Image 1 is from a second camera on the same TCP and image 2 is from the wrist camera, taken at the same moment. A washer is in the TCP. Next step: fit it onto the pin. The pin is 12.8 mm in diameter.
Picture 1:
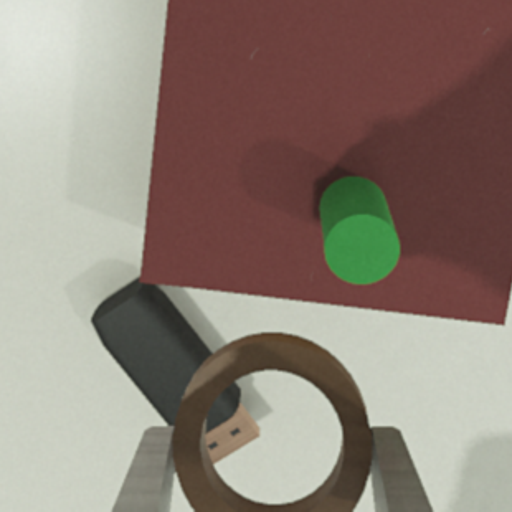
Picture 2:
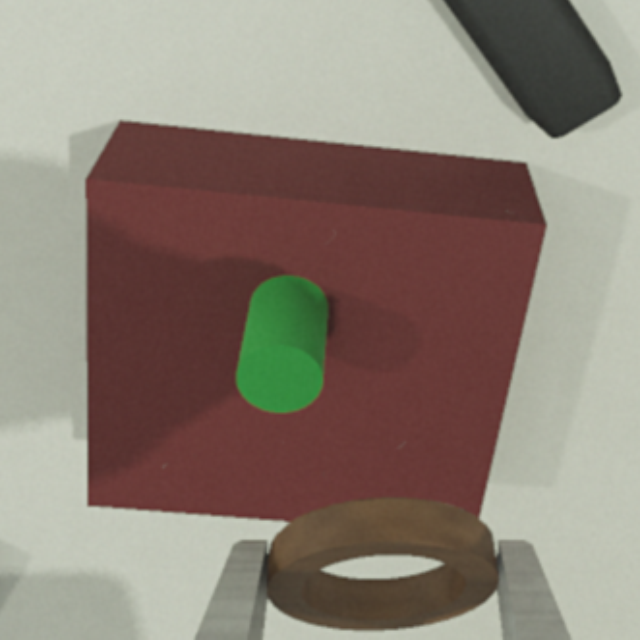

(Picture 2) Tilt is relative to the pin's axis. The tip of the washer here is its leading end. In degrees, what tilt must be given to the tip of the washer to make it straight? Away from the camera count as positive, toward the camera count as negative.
+17°
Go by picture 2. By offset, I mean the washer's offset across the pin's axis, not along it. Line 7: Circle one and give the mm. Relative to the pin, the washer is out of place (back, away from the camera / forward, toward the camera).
Forward, toward the camera, 9 mm
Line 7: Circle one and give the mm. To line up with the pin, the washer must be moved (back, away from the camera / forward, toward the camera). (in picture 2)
Back, away from the camera, 9 mm
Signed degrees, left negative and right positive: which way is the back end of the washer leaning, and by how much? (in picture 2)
+3°
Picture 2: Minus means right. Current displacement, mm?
-14 mm
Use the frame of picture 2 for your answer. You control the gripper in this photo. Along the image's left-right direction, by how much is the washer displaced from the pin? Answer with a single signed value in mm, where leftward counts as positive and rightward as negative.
-14 mm
